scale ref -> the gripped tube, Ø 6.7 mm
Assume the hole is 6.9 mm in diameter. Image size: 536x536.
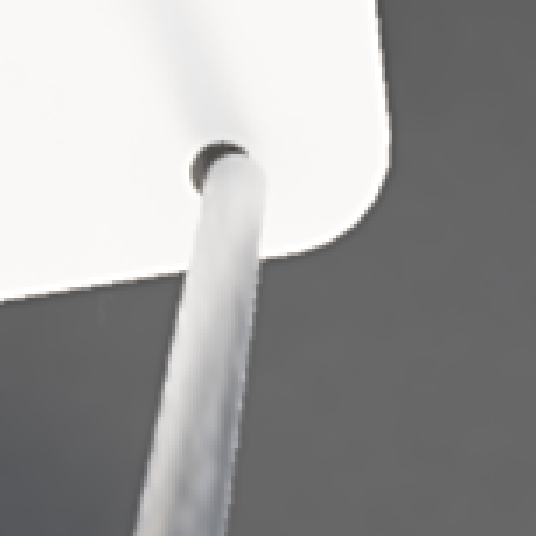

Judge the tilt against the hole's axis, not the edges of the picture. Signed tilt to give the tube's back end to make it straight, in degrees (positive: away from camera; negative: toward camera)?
-2°

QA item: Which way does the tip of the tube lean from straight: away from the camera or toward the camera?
The tip leans 2° toward the camera.

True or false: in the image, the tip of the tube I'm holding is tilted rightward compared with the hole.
True

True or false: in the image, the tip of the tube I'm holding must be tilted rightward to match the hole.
False

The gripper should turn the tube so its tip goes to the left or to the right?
So the tip goes to the left.

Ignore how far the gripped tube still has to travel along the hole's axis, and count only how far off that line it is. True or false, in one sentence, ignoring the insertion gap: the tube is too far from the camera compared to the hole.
True, it is too far from the camera.

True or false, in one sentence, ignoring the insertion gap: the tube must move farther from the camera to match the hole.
False, it must not move farther from the camera.

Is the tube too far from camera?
Yes

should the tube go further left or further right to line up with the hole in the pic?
further left

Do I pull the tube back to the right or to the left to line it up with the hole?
left

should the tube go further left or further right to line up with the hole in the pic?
further left
